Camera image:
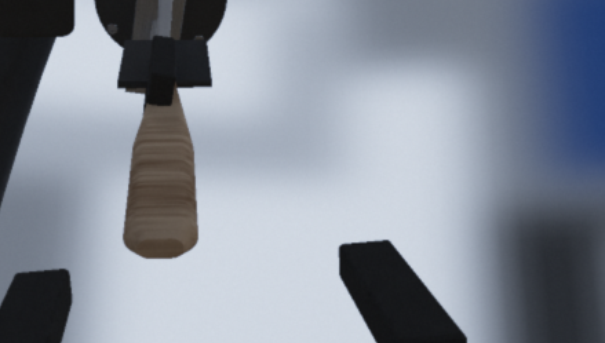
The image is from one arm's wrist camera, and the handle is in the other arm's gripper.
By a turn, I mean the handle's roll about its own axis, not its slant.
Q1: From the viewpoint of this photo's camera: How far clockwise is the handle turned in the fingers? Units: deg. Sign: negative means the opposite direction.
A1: -9

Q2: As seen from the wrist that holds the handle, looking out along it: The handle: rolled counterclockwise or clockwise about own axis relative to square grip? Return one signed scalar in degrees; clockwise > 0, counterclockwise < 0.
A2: 9

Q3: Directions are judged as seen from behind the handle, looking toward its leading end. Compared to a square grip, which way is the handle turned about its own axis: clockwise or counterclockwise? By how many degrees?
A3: 9° clockwise
